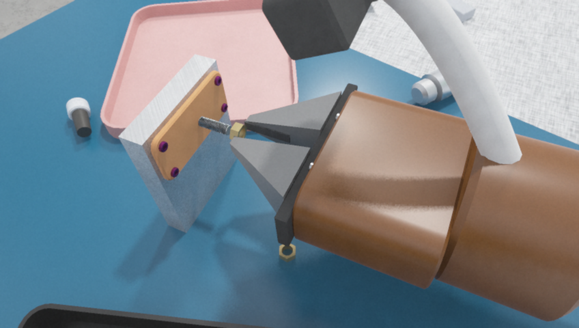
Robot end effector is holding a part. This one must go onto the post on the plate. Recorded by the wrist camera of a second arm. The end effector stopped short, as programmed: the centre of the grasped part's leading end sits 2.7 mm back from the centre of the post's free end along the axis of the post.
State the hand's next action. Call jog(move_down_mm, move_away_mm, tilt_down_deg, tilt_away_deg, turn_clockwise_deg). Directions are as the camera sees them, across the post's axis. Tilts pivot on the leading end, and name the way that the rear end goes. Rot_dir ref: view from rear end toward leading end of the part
jog(0.3, -0.9, 0, 0, 0)
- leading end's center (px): x=234, y=131
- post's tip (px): x=229, y=130
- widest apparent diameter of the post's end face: 11 px
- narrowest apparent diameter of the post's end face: 5 px
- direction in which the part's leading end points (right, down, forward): [-0.91, -0.30, 0.30]
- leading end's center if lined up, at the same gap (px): x=233, y=131
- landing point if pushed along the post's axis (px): x=229, y=130
